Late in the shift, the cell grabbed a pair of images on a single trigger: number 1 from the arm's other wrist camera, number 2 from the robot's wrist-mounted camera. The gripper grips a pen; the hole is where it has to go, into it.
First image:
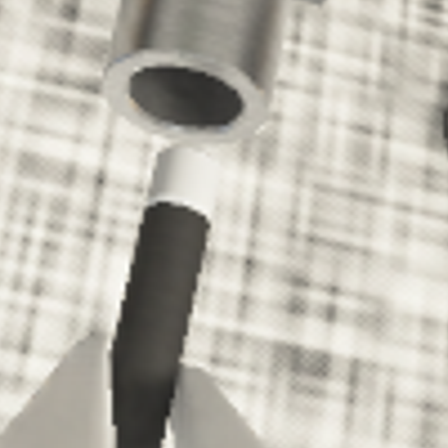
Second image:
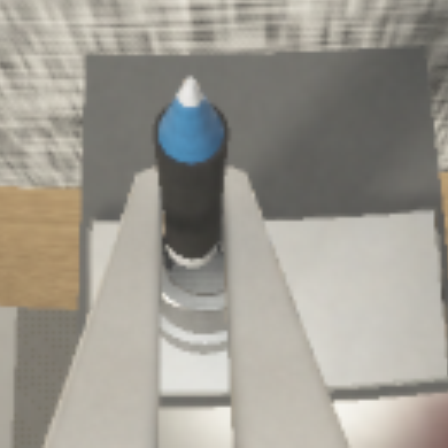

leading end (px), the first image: [190, 157]
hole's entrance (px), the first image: [184, 101]
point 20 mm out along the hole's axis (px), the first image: [152, 241]
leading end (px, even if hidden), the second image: [192, 244]
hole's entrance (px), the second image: [205, 252]
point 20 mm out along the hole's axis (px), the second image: [206, 231]
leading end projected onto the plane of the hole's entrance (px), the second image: [192, 252]
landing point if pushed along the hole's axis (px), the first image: [201, 106]
